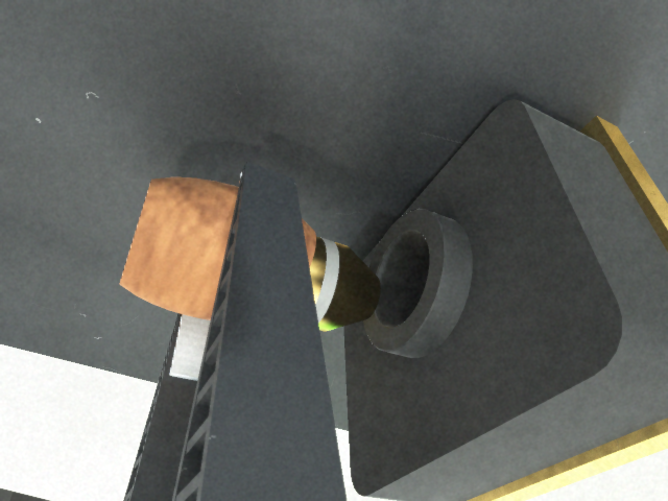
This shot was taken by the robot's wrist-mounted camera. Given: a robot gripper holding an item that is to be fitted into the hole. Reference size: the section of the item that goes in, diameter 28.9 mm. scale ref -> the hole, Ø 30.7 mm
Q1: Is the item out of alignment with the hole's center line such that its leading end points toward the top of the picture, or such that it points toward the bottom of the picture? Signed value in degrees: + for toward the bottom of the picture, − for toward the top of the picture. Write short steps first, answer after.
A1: Leading end at [368, 297]
50 mm back along its center line: [224, 258]
If it were straight, that would be at [225, 255]
The difference has a component of 3.0 px toward the bottom of the picture
At about 3.34 px/mm, that's 3.0 / 3.34 = 0.9 mm
Its tail end leans asin(0.9 / 50) = 1° that way, so its leading end points toward the top of the picture
Final answer: -1
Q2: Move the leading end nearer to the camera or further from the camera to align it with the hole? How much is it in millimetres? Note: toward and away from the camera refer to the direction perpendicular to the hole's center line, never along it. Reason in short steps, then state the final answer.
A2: Leading end at [368, 297], hole at [398, 278]
Gap along the axis ≈ 0.3 mm
Pushed straight in, it lands at [369, 297]
Its miss has a component of 22.4 px further from the camera
Scale that way ≈ 1.46 px/mm
Offset = 22.4 / 1.46 = 15.3 mm
Final answer: nearer, 15.3 mm
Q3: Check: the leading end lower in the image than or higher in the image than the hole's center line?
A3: lower
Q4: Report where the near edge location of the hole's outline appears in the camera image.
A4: [424, 284]
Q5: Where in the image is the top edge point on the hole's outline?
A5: [412, 230]
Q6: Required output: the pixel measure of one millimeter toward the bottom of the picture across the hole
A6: 3.2
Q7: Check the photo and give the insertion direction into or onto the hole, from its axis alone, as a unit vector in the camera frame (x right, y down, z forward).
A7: [0.89, 0.29, 0.36]
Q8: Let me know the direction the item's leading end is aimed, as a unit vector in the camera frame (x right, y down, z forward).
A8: [0.89, 0.27, 0.37]
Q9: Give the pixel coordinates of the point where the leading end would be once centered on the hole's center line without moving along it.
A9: [397, 277]
